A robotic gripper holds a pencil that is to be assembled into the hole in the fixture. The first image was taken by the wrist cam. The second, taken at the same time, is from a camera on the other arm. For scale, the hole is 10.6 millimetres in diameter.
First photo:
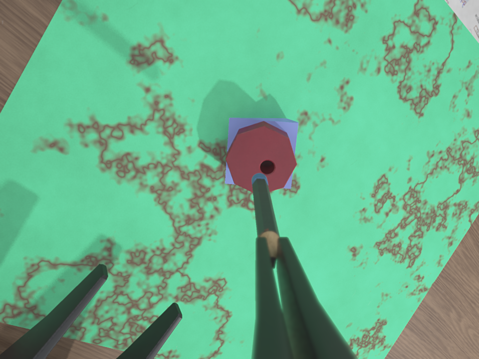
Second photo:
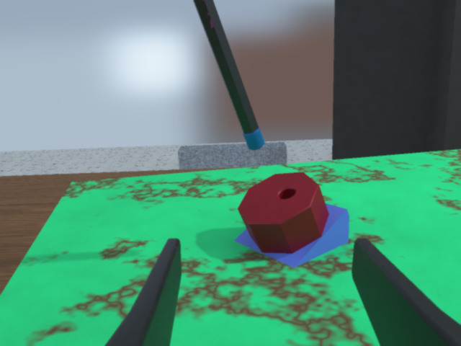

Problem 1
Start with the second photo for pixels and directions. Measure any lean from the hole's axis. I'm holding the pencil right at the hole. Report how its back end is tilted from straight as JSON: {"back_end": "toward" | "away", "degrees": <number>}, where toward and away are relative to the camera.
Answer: {"back_end": "away", "degrees": 2}
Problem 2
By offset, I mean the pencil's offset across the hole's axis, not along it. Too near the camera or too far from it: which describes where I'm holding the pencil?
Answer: Too near the camera.
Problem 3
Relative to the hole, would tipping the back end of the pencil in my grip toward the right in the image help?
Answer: No
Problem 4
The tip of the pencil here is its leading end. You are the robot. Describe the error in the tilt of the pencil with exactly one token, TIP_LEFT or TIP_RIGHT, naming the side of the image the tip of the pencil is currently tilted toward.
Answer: TIP_LEFT
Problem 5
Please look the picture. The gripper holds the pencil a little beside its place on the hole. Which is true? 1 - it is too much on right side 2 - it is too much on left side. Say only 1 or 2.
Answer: 2
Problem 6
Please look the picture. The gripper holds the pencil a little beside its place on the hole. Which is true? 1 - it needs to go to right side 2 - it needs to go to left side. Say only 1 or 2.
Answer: 1
